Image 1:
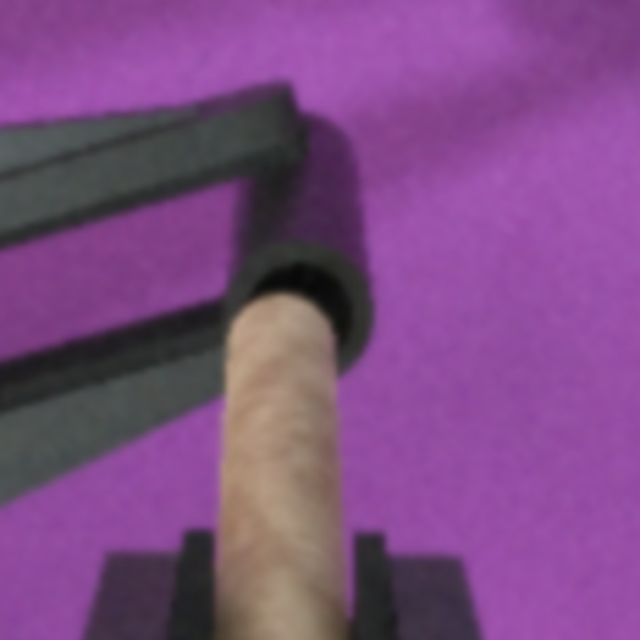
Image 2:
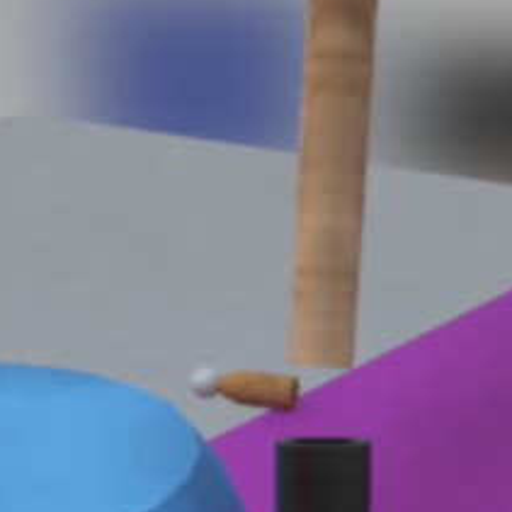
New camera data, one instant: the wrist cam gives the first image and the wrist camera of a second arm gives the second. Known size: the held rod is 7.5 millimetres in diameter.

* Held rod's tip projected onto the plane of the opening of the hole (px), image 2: (320, 441)
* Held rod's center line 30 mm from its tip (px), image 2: (337, 81)
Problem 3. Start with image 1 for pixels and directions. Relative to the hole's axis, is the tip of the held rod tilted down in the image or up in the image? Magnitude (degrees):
Up, 4°
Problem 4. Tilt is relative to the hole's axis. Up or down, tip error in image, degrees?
Up 4°
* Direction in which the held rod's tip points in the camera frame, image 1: [0.00, -0.32, 0.95]
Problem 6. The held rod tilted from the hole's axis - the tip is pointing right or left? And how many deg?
0°
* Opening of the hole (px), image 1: (298, 315)
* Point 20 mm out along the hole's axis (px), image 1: (299, 388)
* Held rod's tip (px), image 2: (320, 365)
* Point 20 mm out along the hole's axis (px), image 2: (322, 261)
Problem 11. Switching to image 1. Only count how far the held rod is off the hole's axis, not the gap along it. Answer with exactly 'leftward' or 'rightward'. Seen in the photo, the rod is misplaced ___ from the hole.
leftward
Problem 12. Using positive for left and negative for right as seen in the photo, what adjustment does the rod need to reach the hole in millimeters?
-1 mm
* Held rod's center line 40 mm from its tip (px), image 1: (281, 567)
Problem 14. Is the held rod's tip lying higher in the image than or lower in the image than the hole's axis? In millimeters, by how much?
0 mm
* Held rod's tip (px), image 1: (281, 346)
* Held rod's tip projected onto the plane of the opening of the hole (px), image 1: (281, 316)
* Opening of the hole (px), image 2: (322, 440)
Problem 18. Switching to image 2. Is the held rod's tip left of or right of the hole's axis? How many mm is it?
0 mm
